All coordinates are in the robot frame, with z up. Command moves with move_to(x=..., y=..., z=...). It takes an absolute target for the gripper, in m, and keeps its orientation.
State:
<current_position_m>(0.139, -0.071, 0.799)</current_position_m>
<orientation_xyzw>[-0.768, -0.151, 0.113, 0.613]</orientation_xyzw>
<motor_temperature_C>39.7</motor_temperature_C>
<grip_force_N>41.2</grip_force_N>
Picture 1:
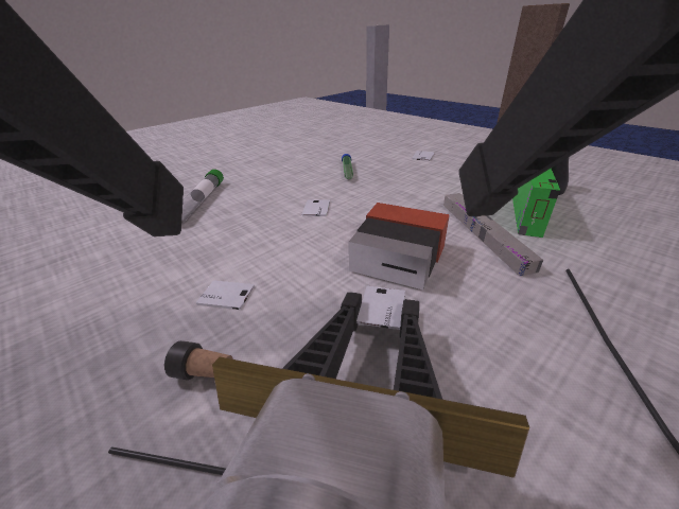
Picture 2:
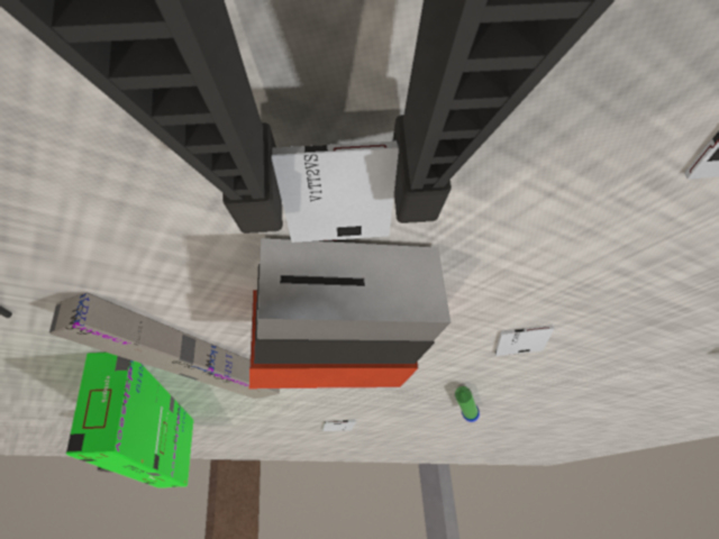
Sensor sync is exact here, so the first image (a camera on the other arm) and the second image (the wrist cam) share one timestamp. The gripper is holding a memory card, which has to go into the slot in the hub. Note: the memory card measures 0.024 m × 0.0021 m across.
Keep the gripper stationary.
move_to(x=0.139, y=-0.071, z=0.799)
